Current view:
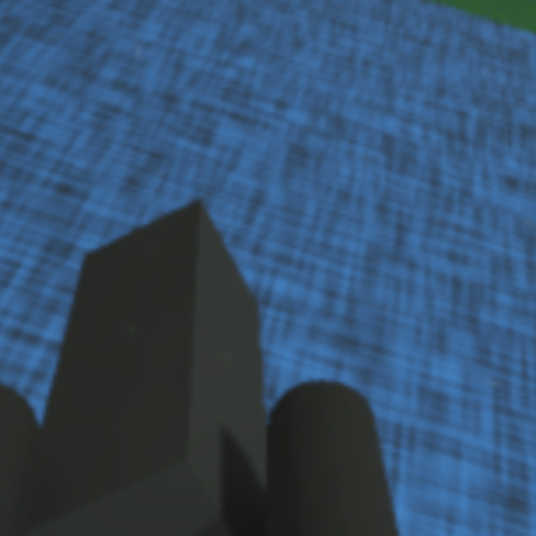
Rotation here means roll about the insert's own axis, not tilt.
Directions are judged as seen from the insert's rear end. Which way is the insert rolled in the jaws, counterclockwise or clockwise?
counterclockwise
